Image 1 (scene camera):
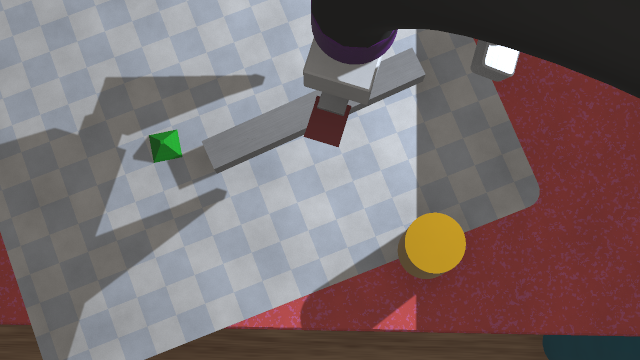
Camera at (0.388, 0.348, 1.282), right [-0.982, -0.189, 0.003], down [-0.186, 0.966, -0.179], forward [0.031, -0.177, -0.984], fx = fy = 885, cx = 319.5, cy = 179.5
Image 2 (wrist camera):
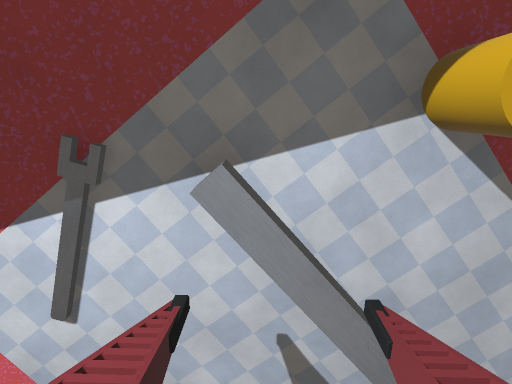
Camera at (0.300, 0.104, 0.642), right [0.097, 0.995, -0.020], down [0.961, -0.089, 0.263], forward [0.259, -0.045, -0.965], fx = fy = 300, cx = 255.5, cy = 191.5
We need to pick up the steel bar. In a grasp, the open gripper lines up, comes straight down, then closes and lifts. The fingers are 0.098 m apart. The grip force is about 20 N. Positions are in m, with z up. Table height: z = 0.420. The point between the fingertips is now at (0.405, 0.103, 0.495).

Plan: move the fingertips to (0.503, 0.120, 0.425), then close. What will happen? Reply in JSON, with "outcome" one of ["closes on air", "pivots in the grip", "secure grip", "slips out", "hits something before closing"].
{"outcome": "hits something before closing"}

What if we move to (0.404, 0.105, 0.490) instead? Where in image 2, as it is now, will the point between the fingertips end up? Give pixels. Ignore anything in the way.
(280, 295)

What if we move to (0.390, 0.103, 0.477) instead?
(274, 263)

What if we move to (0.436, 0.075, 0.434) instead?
(241, 291)

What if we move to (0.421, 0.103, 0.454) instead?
(275, 287)

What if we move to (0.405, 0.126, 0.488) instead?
(317, 293)

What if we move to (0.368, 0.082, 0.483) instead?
(233, 237)

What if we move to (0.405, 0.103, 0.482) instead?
(275, 291)
